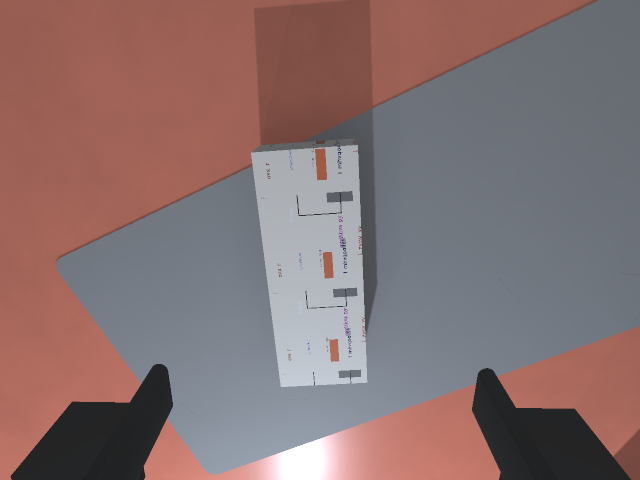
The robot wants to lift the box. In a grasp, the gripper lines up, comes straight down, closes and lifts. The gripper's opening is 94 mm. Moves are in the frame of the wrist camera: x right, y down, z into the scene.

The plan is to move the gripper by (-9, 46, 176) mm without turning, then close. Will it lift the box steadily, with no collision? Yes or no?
Yes

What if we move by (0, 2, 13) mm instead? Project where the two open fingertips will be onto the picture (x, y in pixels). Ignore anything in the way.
(186, 378) and (459, 382)

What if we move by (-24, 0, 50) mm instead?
(158, 344) and (374, 347)

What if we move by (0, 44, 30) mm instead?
(200, 469) and (443, 473)

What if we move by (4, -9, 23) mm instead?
(206, 339) and (461, 342)

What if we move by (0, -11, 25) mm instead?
(197, 333) and (449, 336)

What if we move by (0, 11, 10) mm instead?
(182, 406) and (462, 410)

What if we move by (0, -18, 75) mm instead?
(227, 294) and (416, 296)

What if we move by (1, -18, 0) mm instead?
(175, 329) and (477, 333)
